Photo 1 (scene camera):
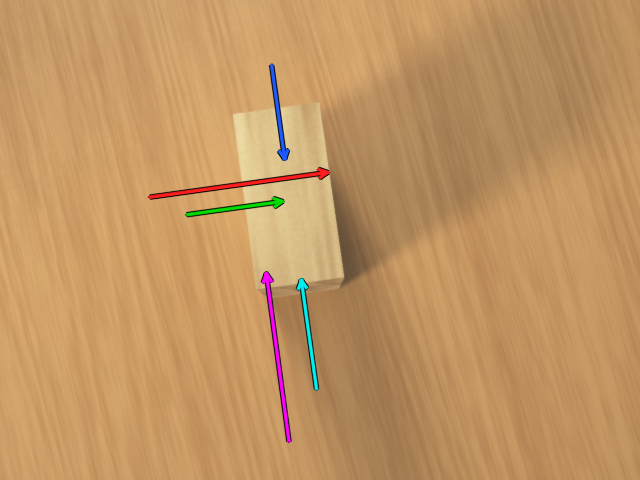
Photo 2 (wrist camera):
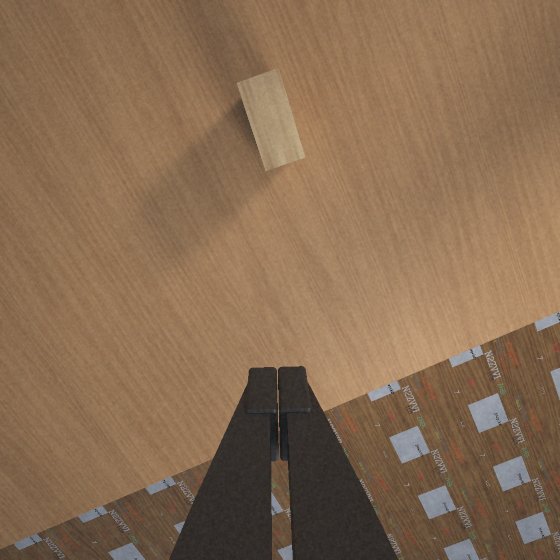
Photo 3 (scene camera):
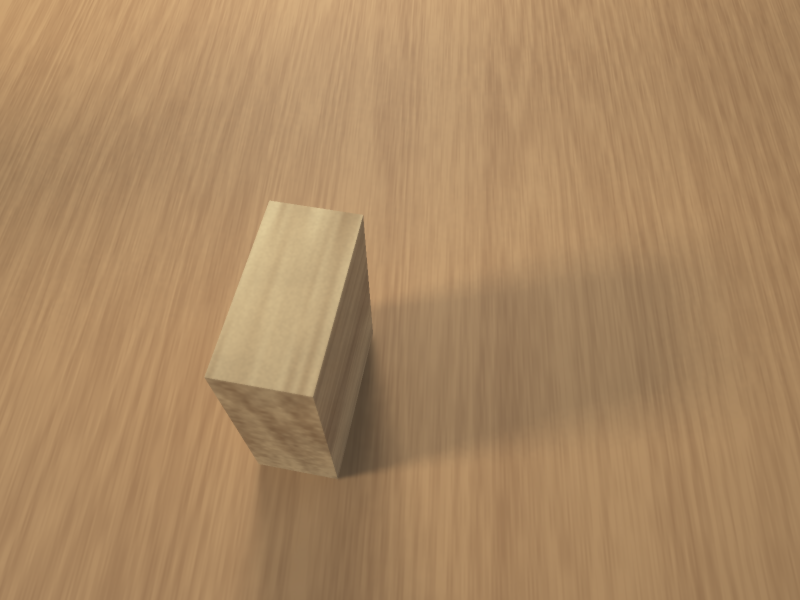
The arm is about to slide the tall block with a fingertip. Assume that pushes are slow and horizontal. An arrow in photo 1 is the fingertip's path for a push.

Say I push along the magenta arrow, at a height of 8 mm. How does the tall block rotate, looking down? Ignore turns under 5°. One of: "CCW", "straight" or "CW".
CW
